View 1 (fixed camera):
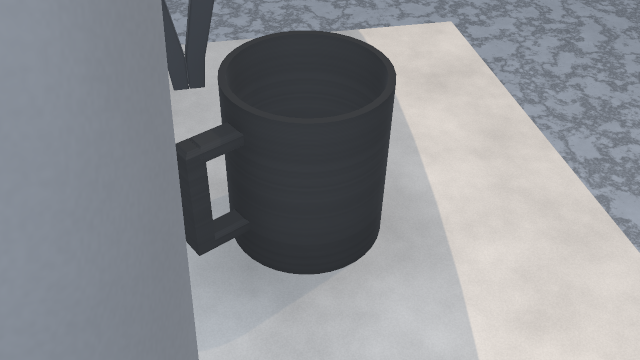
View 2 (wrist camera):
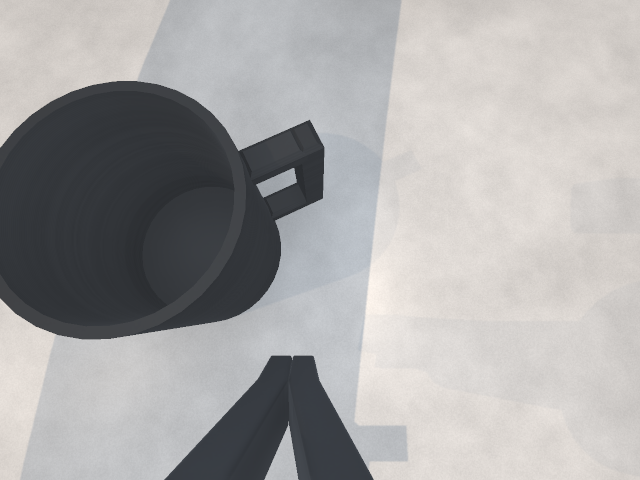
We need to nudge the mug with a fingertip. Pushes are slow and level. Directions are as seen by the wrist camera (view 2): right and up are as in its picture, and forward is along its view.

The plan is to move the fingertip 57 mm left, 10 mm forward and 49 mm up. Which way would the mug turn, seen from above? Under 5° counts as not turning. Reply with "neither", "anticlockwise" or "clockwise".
clockwise
